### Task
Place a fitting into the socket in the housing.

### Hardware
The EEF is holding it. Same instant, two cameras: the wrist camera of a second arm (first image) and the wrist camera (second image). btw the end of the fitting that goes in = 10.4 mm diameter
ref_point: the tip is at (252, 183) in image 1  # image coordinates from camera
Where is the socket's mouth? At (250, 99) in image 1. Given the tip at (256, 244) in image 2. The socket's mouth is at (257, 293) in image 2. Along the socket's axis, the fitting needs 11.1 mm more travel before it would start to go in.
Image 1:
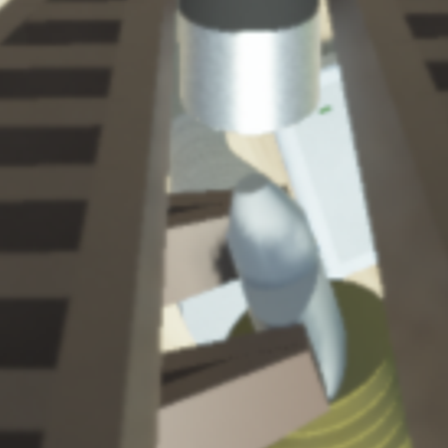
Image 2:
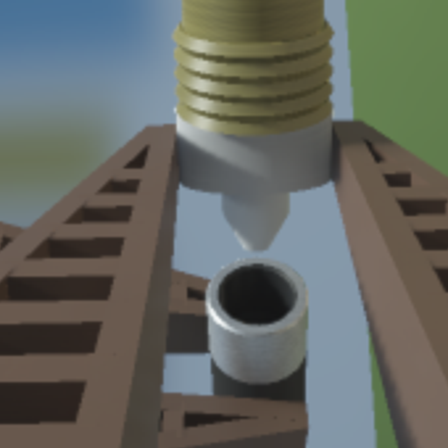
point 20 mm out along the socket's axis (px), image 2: (255, 203)
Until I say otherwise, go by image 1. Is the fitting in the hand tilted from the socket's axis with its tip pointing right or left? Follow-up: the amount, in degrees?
left, 16 degrees
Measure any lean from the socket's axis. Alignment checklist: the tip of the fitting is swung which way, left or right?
left
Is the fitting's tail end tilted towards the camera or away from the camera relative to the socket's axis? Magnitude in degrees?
away, 1 degree
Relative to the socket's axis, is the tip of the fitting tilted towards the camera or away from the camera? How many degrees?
towards, 1 degree
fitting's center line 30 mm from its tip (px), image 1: (320, 384)
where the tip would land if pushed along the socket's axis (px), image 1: (250, 99)
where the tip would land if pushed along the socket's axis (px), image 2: (257, 293)
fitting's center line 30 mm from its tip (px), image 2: (253, 61)
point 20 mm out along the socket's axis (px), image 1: (252, 247)
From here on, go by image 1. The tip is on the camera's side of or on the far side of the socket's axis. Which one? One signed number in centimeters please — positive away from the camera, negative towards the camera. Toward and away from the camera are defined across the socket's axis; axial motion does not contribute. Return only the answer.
0.00
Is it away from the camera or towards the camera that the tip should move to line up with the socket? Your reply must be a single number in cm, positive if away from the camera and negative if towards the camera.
0.00
